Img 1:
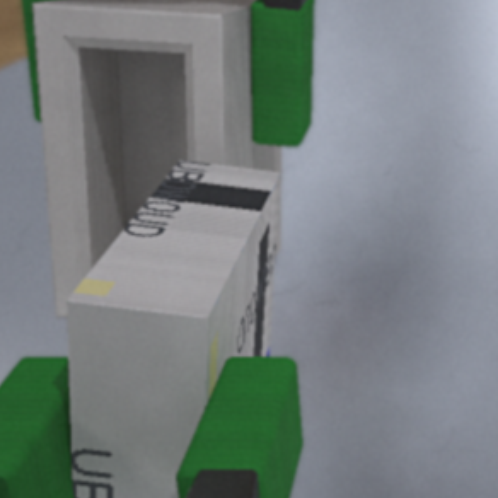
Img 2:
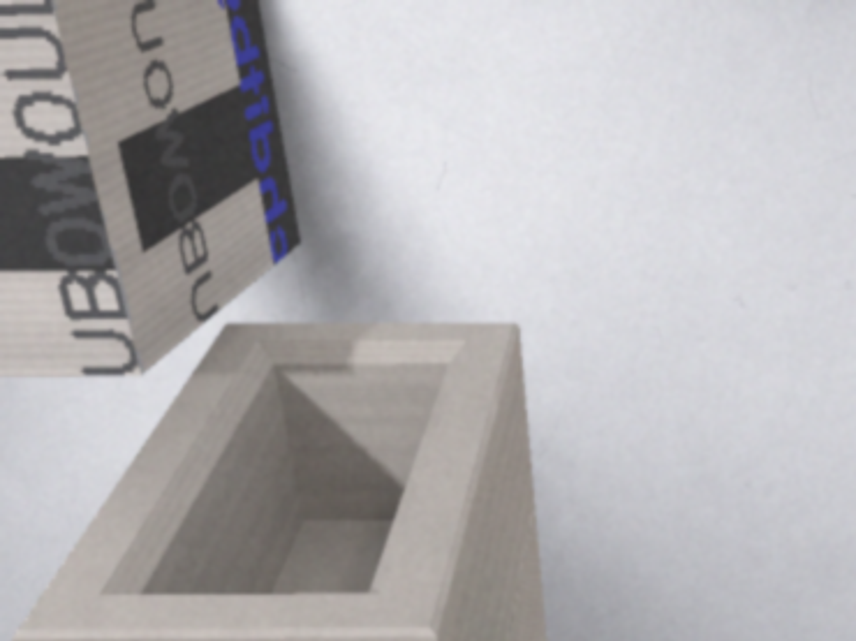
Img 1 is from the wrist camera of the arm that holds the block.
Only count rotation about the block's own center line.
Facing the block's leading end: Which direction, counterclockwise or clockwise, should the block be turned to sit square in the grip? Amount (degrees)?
8° clockwise
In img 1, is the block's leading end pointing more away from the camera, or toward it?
Away
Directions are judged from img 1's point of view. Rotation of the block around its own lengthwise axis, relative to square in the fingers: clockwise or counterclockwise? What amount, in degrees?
8° clockwise
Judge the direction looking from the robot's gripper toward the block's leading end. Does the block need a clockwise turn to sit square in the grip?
No
